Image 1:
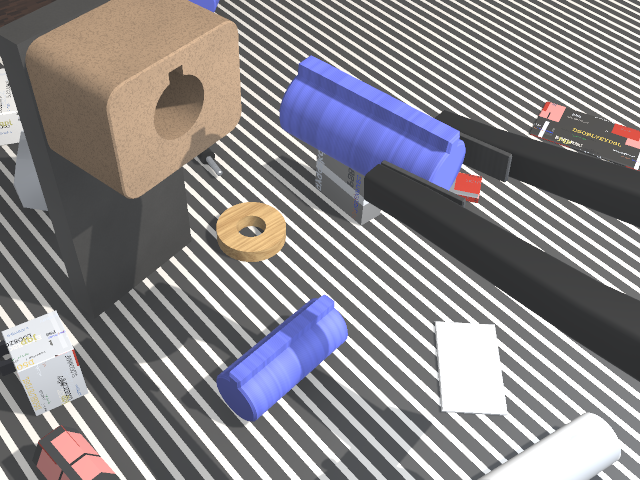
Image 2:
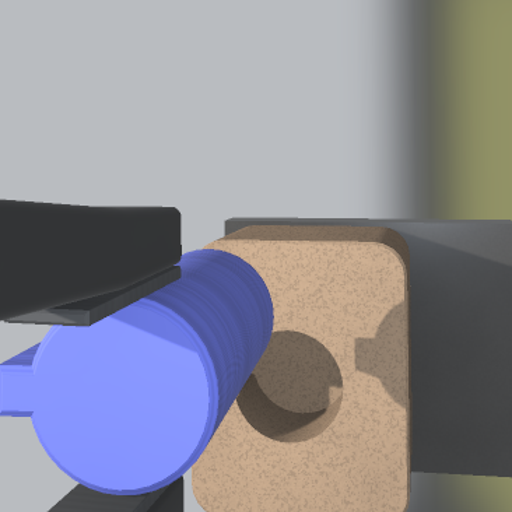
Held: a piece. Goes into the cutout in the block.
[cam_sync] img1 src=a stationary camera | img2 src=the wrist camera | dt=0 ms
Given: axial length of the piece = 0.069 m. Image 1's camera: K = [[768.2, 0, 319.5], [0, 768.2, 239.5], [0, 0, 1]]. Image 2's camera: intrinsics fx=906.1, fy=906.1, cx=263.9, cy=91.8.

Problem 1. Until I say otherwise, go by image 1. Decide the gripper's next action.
Swing the piece's back end 2° towards the camera, pivoting on its leading end. Shift the piece 26 mm down in the image and 10 mm towards the camera. Then guide it straight in.
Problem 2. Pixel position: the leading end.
(300, 98)
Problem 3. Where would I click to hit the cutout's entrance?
(179, 107)
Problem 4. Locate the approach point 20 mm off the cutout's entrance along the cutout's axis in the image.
(215, 127)
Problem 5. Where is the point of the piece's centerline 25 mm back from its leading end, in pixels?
(350, 125)
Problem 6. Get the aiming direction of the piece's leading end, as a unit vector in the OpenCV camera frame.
[-0.79, -0.49, 0.36]
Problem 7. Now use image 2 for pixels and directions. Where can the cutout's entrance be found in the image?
(287, 386)
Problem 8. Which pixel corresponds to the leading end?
(209, 314)
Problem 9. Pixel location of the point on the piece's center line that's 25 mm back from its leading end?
(185, 336)
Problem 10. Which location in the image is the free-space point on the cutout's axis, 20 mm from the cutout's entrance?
(275, 407)
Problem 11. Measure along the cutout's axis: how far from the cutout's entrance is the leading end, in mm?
43 mm
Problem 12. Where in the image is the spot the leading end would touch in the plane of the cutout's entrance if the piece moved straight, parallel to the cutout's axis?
(246, 285)
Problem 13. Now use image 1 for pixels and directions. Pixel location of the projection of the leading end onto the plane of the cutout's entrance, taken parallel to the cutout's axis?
(221, 58)
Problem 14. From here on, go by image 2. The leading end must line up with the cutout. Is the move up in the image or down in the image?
Down
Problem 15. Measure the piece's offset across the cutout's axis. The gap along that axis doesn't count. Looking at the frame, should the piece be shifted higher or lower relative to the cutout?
Lower
